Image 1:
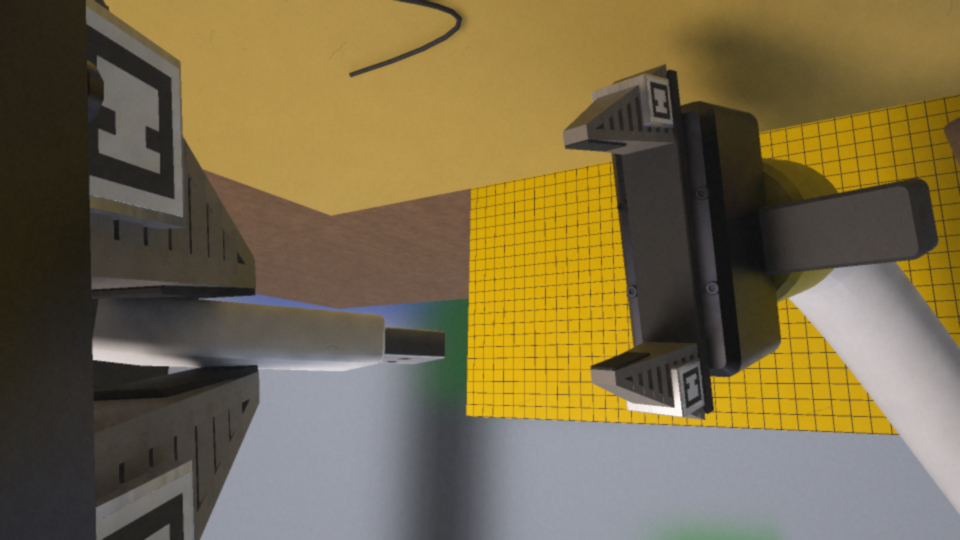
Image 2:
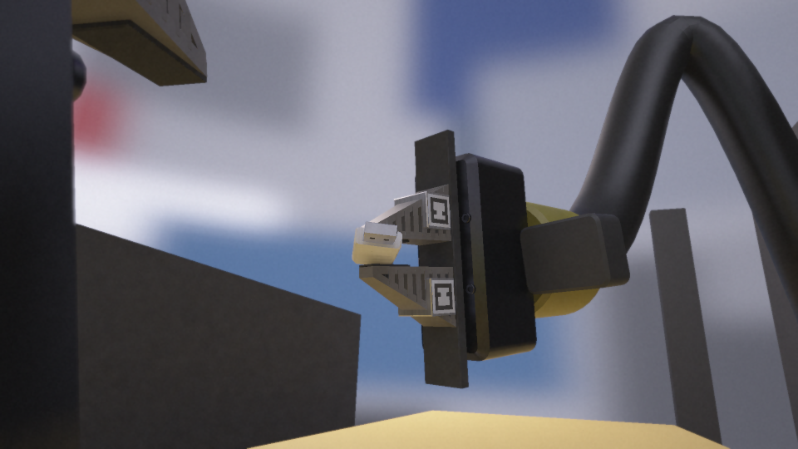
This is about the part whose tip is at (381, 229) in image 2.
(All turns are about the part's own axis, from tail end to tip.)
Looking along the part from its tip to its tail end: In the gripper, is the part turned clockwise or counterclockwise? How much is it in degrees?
9° clockwise

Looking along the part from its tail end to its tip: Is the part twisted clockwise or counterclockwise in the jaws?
Counterclockwise
